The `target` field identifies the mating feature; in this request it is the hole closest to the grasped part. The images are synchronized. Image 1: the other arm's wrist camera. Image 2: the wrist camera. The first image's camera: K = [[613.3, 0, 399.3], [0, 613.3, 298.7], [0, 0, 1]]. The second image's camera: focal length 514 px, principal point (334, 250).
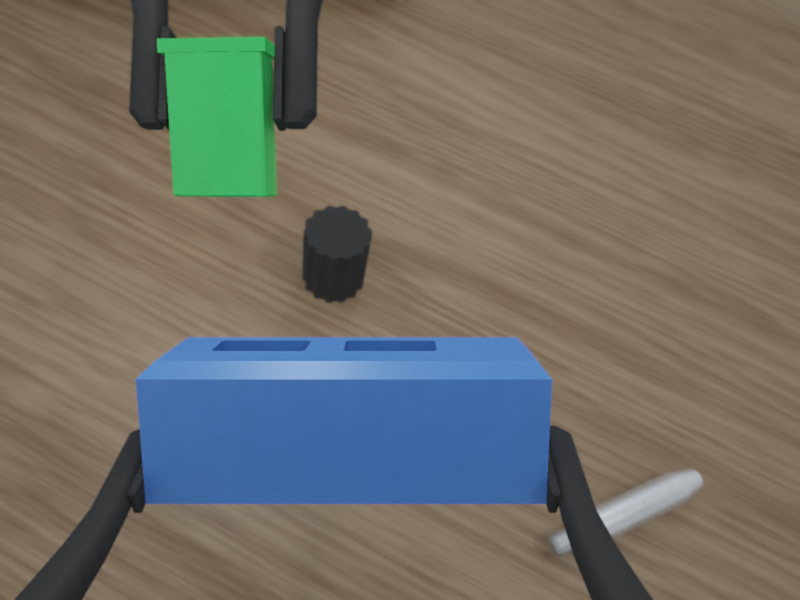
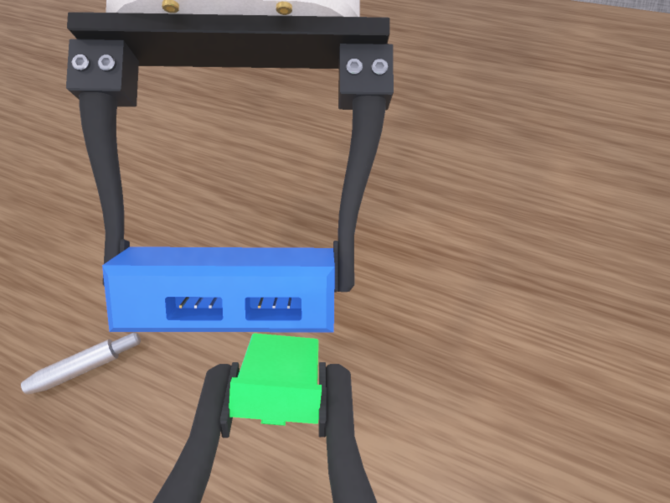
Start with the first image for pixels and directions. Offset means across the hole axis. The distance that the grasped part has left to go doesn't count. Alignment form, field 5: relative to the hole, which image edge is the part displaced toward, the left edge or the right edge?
Left edge
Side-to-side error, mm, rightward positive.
-4.8 mm
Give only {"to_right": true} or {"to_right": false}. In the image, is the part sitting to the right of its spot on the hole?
{"to_right": false}
